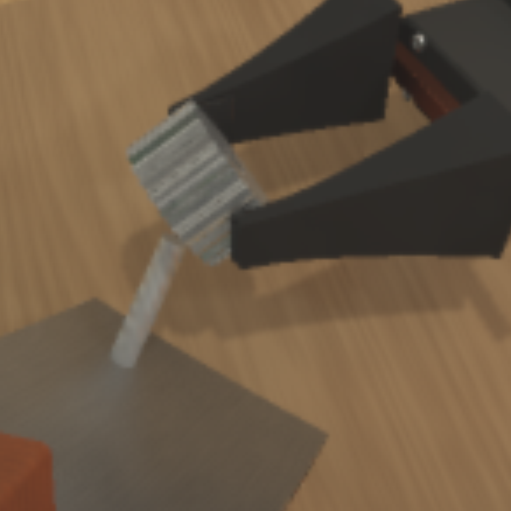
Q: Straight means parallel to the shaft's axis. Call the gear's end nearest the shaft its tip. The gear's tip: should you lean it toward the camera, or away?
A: away
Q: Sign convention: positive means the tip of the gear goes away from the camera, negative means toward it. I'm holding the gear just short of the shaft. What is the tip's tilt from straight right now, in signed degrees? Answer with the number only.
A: -5
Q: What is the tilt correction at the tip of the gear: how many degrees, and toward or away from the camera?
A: 5° away from the camera
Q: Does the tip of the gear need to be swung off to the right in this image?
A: Yes.
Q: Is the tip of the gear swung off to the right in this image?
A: No.
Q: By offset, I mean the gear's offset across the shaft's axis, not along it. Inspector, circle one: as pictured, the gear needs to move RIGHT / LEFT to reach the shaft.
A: Right
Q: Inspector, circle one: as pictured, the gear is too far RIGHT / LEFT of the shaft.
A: Left
